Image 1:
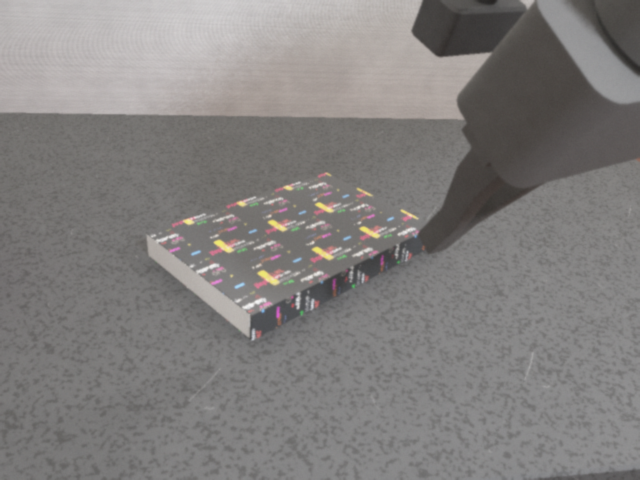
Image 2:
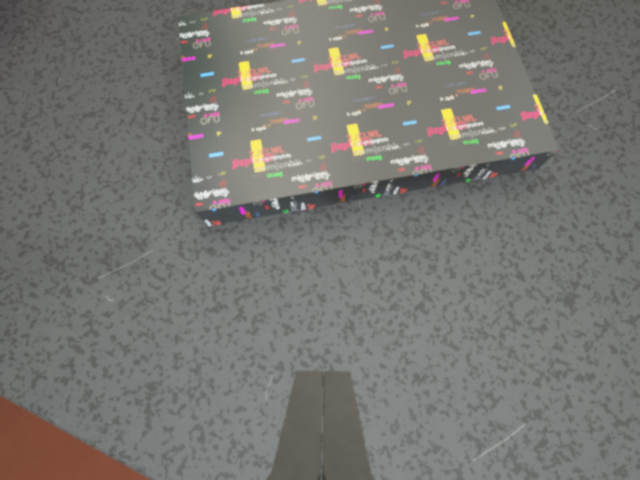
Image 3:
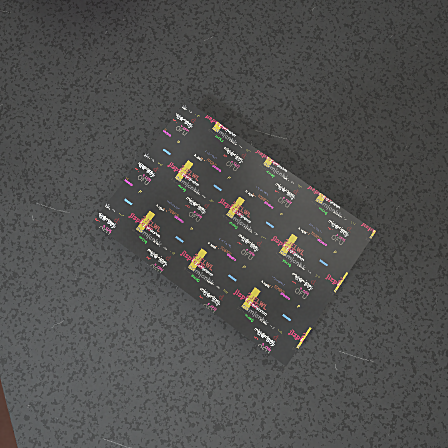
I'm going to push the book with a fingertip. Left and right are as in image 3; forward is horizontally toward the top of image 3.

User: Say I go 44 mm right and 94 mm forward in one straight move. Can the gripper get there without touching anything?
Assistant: Yes
